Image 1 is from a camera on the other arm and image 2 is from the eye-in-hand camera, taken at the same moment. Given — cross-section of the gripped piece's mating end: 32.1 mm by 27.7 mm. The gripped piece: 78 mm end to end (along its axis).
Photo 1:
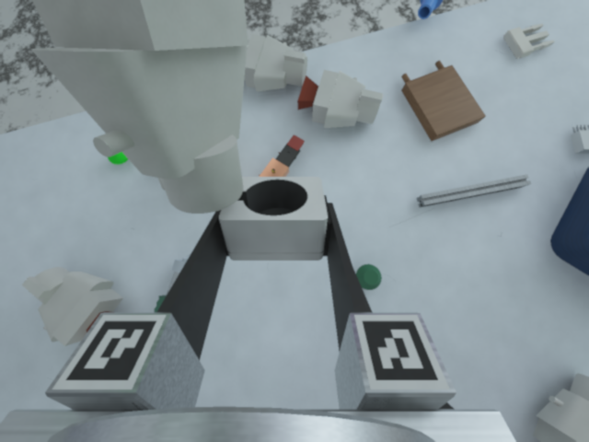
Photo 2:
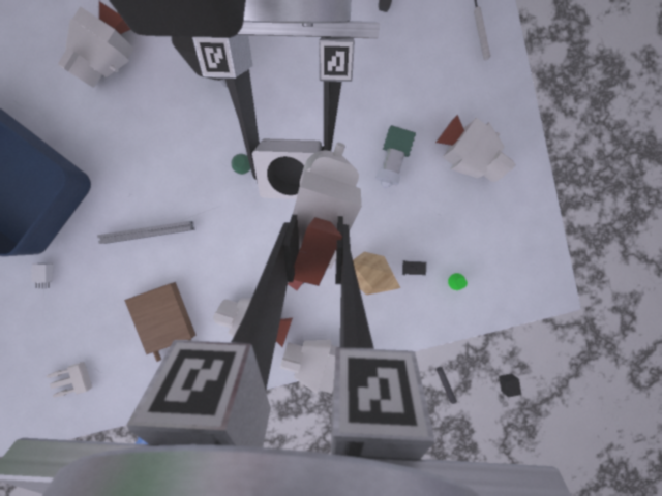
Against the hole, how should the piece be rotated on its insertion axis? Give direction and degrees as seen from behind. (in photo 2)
Anticlockwise 17°

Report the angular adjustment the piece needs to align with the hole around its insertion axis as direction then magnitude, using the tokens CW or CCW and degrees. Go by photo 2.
CCW 17

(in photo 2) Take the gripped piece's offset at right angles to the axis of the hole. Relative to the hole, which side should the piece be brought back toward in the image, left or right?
Left

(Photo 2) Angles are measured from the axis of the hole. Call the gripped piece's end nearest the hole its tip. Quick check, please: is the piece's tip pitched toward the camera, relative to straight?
Yes

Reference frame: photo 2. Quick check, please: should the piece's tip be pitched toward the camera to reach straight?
No

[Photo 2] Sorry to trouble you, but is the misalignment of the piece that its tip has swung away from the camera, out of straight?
No

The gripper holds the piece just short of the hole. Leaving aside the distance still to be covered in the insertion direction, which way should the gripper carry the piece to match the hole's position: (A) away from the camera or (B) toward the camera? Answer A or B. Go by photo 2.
A
